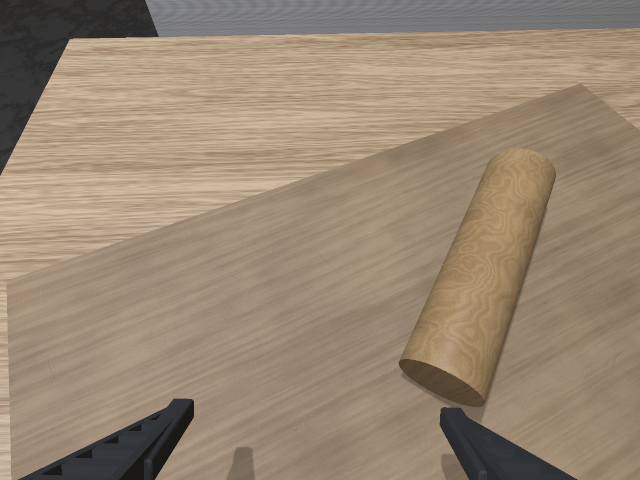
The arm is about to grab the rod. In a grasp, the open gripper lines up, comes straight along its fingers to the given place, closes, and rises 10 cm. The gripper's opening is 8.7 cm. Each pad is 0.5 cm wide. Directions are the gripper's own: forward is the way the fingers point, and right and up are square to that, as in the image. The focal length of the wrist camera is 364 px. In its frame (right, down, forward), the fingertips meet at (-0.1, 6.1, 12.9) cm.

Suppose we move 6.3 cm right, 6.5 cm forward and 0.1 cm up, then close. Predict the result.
It's held firmly, and lifts cleanly.

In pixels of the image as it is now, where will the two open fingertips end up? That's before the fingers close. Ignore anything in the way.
(356, 344) and (520, 349)

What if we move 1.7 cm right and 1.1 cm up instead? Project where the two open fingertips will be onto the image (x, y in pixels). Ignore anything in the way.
(243, 380) and (490, 388)

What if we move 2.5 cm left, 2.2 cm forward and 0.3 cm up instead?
(154, 370) and (363, 377)

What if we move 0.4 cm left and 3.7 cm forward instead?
(213, 364) and (404, 371)

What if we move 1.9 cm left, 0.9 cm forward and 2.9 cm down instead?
(151, 466) and (377, 474)
